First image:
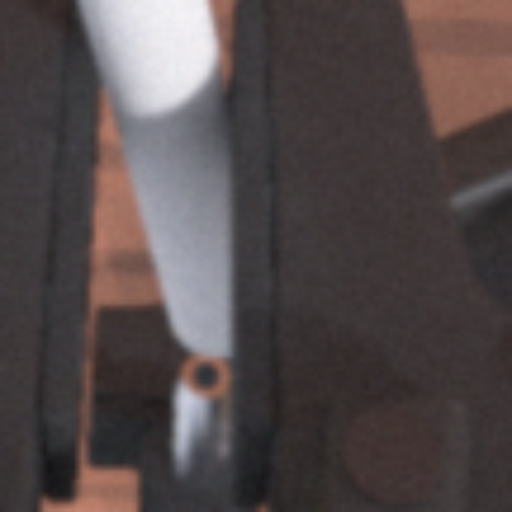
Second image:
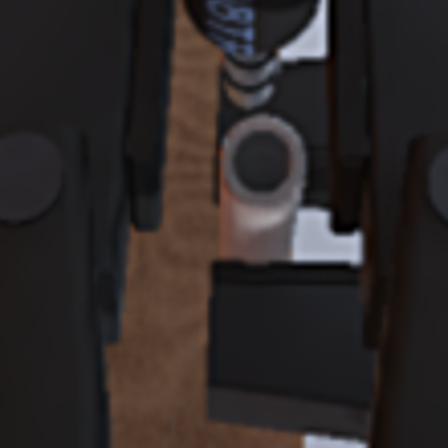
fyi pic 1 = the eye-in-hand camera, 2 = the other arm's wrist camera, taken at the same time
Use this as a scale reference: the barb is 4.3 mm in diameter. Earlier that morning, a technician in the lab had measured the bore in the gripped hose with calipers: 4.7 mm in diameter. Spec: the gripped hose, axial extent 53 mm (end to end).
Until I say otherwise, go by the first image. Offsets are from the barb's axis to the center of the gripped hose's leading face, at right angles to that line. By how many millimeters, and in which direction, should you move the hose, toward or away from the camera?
1 mm away from the camera

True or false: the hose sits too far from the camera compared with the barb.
False

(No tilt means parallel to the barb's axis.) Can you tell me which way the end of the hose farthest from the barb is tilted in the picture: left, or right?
Left

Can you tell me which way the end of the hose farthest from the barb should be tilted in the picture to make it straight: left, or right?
Right
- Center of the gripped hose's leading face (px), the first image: (222, 311)
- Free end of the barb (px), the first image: (205, 375)
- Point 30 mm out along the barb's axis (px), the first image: (220, 136)
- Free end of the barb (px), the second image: (249, 84)
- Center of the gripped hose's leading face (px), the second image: (262, 161)
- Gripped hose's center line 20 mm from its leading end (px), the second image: (257, 219)
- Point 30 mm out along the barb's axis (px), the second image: (244, 245)
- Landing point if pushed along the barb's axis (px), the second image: (265, 95)
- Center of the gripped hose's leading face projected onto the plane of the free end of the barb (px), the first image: (216, 392)
